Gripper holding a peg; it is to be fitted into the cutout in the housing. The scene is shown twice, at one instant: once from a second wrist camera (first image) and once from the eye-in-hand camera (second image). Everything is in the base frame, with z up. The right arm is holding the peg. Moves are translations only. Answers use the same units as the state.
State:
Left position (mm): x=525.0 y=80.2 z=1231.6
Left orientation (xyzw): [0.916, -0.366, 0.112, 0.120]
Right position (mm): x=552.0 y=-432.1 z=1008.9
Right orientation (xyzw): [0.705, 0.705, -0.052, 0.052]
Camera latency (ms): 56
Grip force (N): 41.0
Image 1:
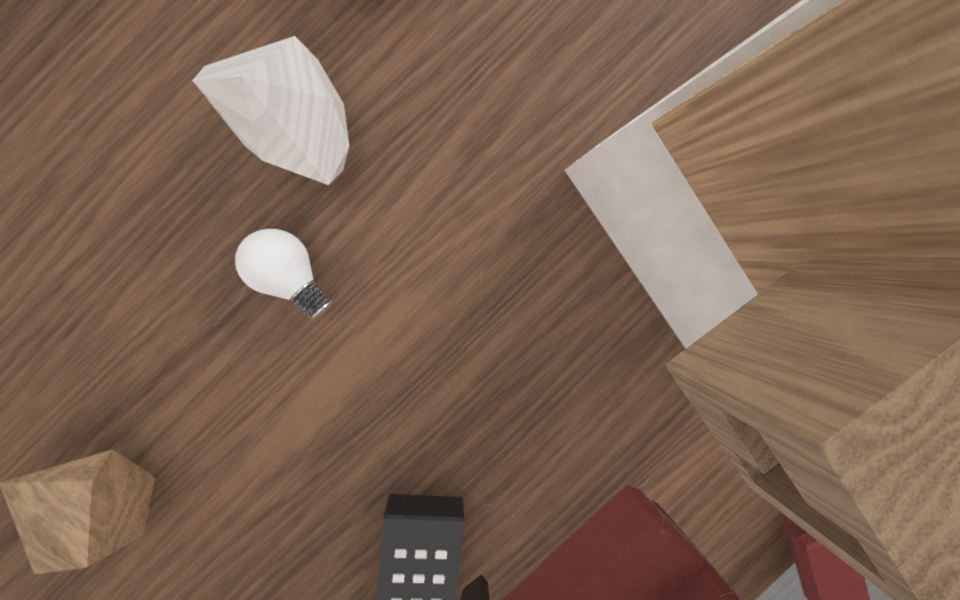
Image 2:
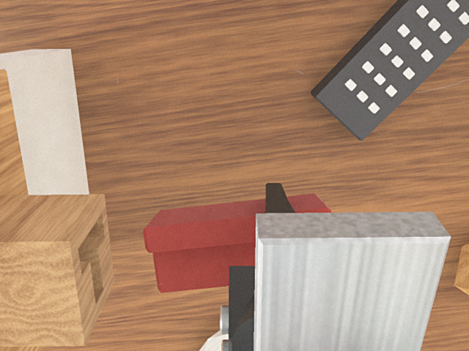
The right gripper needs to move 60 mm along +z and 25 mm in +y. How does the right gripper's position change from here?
x=0.0 y=25.0 z=60.0
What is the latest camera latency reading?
56 ms
